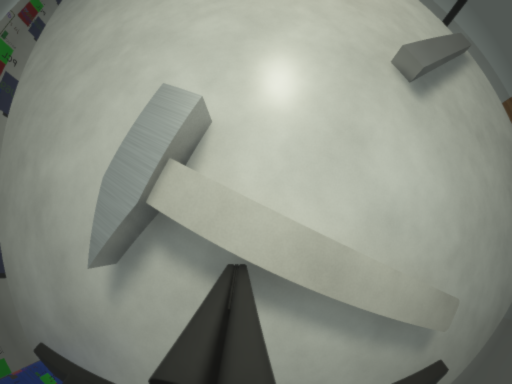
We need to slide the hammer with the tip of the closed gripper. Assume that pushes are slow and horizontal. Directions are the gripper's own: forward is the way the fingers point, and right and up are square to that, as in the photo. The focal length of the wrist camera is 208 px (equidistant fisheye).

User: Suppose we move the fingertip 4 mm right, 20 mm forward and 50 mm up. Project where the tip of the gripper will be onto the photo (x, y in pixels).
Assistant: (244, 178)

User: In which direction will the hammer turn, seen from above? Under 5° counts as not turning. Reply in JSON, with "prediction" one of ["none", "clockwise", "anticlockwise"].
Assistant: {"prediction": "anticlockwise"}
